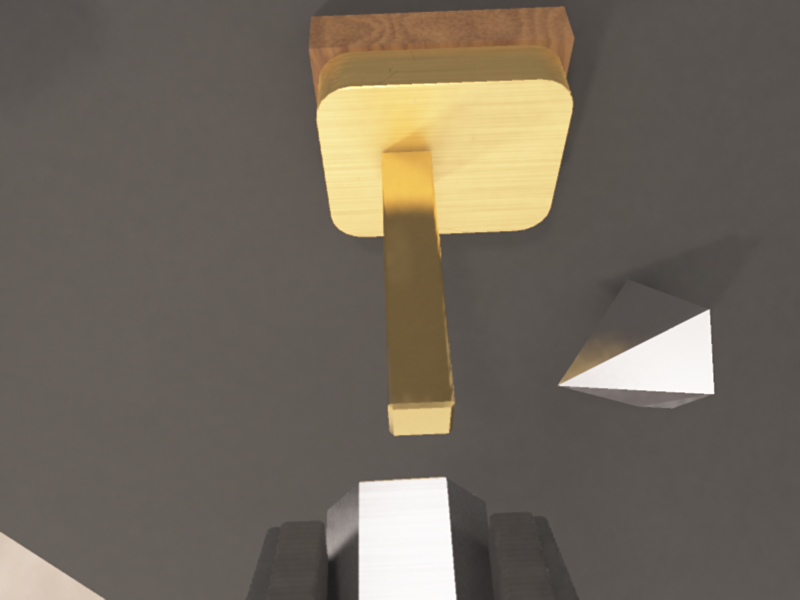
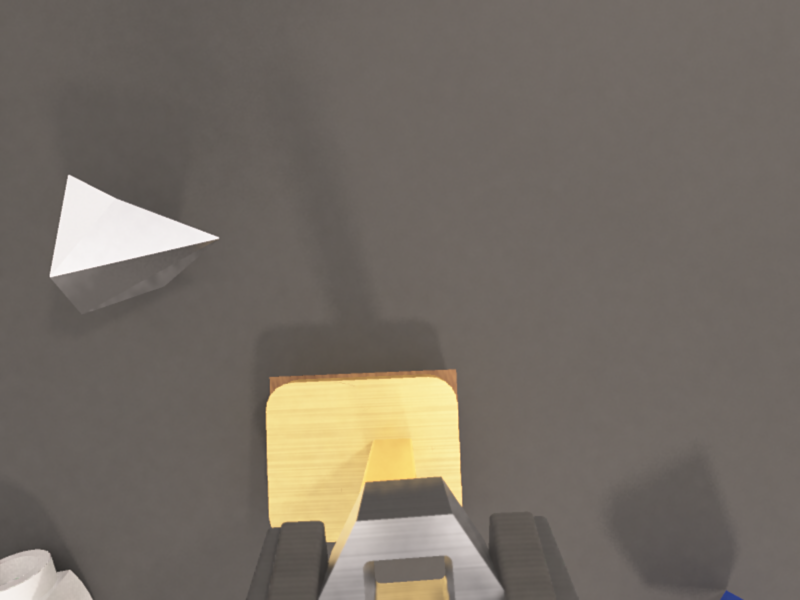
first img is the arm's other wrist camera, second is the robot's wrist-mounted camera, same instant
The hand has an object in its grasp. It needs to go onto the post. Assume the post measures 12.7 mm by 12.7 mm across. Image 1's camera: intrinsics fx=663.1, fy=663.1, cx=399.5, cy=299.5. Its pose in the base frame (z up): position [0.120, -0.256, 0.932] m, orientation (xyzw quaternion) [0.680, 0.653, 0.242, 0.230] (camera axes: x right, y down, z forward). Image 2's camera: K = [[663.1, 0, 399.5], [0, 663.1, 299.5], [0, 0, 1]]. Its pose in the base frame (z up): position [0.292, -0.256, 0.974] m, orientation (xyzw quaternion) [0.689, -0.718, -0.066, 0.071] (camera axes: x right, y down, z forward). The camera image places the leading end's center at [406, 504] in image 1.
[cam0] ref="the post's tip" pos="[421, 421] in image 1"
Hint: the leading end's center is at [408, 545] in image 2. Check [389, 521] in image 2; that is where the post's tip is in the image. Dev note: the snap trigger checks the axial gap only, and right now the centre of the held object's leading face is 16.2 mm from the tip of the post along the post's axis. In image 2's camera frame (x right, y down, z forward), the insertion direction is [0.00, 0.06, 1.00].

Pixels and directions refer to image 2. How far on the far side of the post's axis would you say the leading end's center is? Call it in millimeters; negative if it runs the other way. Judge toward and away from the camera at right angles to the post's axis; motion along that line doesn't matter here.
-0.1

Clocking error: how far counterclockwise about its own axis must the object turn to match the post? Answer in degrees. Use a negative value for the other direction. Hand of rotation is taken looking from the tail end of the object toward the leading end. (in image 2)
-2

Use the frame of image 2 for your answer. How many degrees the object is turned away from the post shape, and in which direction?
2° counterclockwise

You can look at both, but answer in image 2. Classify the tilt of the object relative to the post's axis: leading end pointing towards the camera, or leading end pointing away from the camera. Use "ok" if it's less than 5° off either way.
ok
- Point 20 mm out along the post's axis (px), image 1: [427, 525]
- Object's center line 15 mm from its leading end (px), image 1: [409, 593]
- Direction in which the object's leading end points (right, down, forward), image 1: [-0.04, -0.80, 0.60]
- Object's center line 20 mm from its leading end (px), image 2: [409, 585]
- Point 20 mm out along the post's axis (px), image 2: [388, 552]
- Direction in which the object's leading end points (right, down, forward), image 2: [0.00, 0.06, 1.00]
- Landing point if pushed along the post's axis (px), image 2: [407, 521]
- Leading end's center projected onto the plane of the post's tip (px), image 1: [402, 422]

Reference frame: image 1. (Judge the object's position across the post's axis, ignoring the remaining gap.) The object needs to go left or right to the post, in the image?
Right

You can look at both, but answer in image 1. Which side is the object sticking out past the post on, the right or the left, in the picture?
left
